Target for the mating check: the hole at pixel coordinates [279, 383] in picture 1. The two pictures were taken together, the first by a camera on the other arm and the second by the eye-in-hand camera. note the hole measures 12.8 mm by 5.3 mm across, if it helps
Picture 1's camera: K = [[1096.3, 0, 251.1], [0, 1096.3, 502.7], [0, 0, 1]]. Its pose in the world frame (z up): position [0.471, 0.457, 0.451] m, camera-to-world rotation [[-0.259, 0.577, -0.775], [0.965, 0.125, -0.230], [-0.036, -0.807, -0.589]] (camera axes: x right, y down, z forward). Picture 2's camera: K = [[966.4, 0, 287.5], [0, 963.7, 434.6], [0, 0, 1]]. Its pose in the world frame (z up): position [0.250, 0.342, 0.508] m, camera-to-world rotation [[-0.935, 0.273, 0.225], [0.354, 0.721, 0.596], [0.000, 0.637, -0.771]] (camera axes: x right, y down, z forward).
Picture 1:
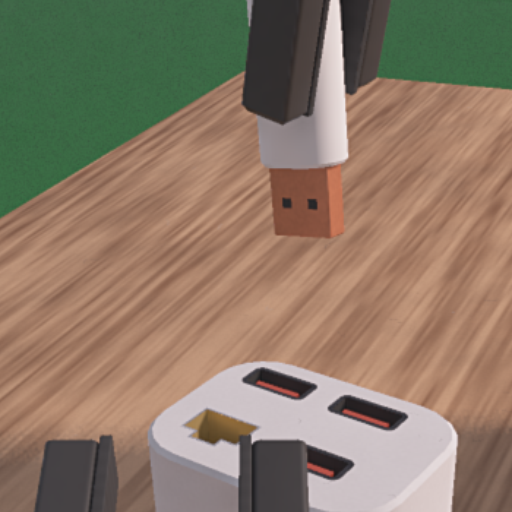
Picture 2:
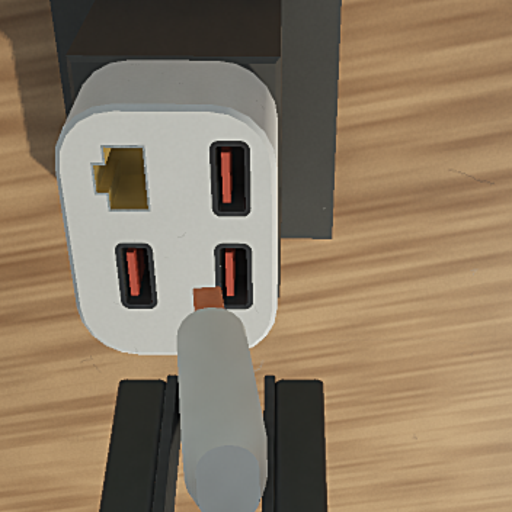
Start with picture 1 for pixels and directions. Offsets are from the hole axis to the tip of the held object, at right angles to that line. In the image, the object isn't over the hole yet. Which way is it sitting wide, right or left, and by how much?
Right, 6 mm
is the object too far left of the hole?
no
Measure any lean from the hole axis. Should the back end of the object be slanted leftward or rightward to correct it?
It should be slanted rightward.
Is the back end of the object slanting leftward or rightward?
It slants leftward.
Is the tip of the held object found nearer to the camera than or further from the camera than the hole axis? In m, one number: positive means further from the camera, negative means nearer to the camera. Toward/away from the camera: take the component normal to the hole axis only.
-0.007
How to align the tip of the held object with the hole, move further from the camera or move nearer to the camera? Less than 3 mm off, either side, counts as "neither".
Further
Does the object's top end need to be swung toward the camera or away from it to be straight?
The top end needs to be swung toward the camera.
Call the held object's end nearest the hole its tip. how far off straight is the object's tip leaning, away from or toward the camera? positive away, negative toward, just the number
-10.7°
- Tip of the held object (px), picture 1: [309, 234]
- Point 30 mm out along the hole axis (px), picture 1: [275, 240]
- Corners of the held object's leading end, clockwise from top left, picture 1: [274, 235], [288, 229], [345, 232], [331, 238]
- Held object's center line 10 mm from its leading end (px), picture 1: [305, 175]
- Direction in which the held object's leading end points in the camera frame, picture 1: [0.09, 0.90, 0.43]
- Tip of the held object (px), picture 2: [208, 321]
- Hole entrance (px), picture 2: [230, 179]
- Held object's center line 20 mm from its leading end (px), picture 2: [215, 377]
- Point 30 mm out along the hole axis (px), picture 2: [222, 261]
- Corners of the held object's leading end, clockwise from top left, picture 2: [192, 287], [221, 285], [224, 354], [196, 355]
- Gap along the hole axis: 0.034 m
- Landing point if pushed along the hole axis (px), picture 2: [220, 223]
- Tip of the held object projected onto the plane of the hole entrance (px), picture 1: [310, 400]
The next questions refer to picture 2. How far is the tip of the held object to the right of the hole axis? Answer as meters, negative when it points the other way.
-0.001
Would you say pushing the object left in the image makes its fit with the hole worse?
Yes
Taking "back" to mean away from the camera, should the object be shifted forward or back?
forward
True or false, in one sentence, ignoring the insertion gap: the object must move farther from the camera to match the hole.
False, it must not move farther from the camera.
